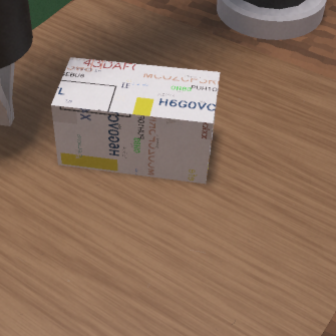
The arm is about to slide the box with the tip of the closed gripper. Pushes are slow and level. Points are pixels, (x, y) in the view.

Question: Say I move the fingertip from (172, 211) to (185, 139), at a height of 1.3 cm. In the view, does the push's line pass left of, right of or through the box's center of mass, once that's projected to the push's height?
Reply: Right of it

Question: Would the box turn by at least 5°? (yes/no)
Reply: yes
